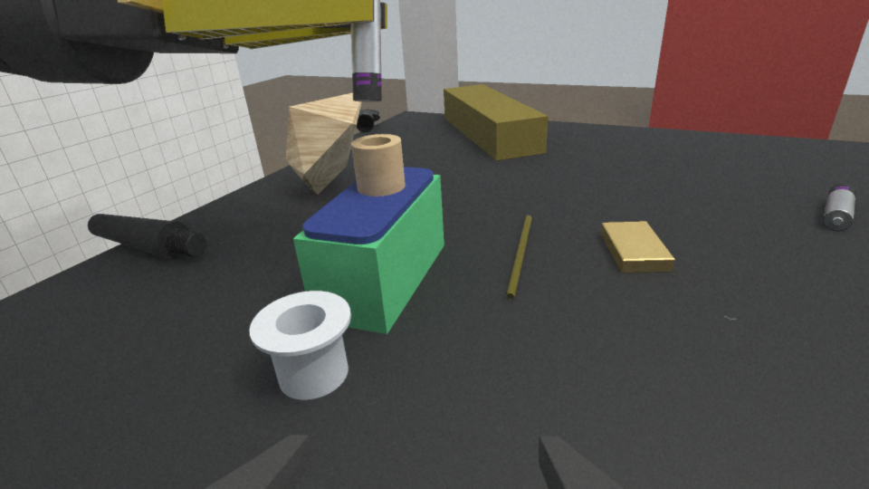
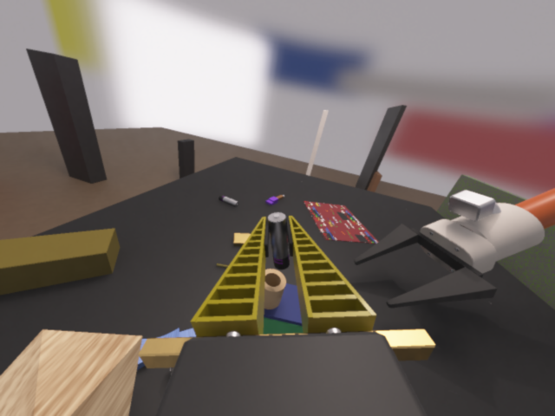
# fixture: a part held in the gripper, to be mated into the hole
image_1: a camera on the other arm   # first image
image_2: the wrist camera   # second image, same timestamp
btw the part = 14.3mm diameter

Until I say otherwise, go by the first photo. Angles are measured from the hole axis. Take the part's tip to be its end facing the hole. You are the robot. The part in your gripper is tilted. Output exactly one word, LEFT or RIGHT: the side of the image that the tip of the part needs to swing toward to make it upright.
RIGHT
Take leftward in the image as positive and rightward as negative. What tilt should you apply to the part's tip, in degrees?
-6°
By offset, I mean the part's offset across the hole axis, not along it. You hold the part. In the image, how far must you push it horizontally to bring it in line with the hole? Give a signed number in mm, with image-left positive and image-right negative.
-1.8 mm
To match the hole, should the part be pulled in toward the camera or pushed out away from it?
Pushed out
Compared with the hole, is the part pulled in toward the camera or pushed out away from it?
Pulled in
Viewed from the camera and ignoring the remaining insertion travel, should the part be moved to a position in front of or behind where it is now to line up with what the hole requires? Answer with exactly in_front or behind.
behind
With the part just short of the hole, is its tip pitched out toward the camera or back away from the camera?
Out toward the camera
